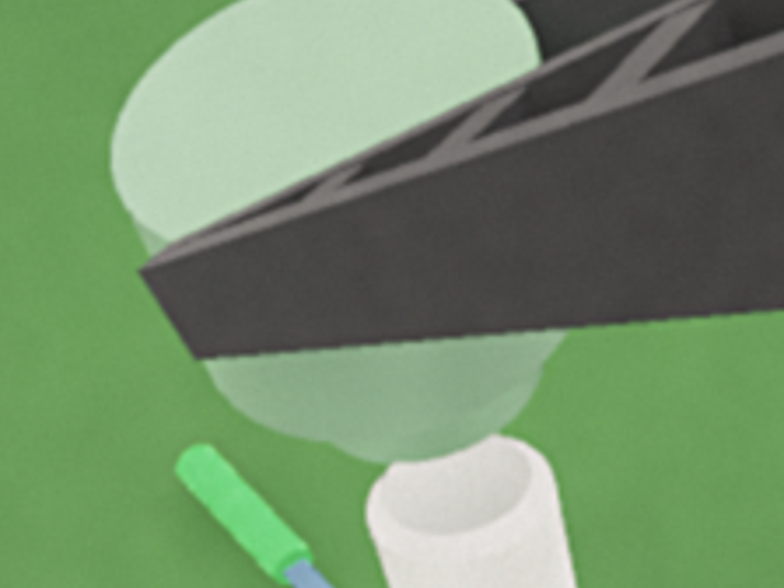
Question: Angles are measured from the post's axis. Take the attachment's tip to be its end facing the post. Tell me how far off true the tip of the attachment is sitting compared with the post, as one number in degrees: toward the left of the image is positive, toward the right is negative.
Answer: -5°

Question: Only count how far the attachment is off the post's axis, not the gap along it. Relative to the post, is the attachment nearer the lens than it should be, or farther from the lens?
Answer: Farther

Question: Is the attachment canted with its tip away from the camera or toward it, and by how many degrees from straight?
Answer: Tip away from the camera, 7°
